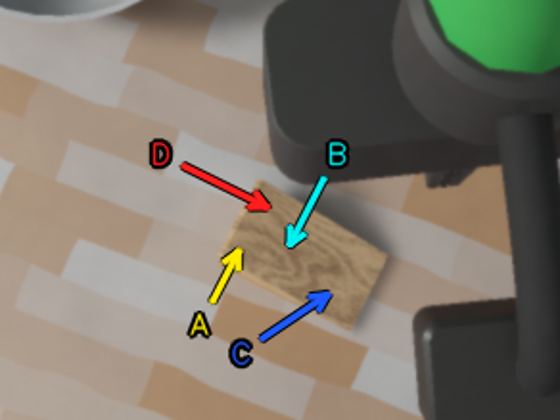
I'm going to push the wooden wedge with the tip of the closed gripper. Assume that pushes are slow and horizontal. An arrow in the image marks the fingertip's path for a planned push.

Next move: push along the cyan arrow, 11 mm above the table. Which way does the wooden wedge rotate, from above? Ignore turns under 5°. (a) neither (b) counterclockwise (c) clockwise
a
